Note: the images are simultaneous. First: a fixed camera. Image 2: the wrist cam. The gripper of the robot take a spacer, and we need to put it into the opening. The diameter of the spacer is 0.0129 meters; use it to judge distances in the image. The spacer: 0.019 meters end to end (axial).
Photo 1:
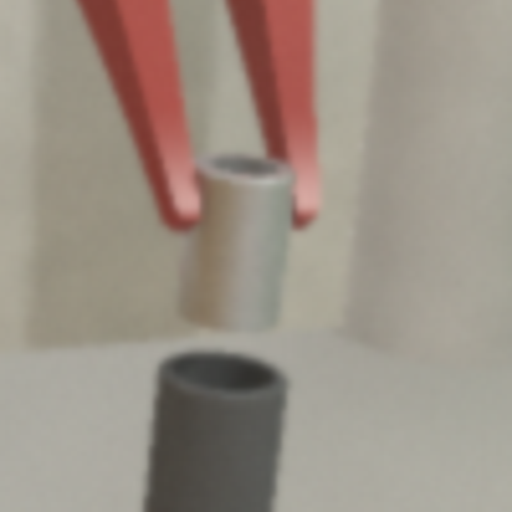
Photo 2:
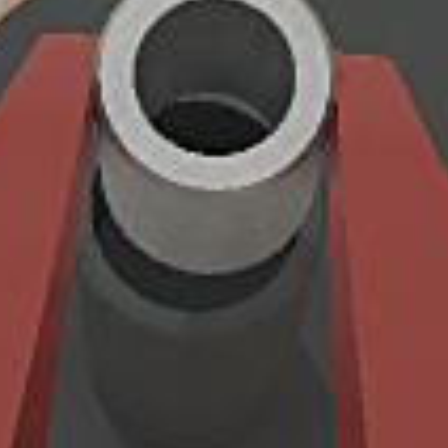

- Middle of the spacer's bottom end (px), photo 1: (227, 315)
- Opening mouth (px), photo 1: (223, 372)
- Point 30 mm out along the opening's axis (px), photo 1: (249, 138)
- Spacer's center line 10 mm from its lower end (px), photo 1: (236, 237)
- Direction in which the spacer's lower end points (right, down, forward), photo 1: [-0.10, 0.95, 0.28]
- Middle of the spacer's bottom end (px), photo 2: (209, 163)
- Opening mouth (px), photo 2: (196, 204)
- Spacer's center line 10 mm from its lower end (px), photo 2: (211, 119)
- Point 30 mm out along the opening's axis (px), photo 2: (202, 68)
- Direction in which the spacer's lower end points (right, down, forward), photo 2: [0.02, 0.45, 0.89]
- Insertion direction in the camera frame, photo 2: [0.02, 0.45, 0.89]
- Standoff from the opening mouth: 7.8 mm
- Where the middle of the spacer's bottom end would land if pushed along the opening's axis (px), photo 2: (207, 194)
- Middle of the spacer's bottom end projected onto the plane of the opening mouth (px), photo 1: (220, 374)
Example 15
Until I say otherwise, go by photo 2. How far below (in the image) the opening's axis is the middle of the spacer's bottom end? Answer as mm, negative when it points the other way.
-0.6
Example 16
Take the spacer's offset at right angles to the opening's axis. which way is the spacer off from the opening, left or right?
right
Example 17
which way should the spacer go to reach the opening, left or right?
left
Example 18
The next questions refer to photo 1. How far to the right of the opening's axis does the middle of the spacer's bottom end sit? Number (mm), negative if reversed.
-0.3
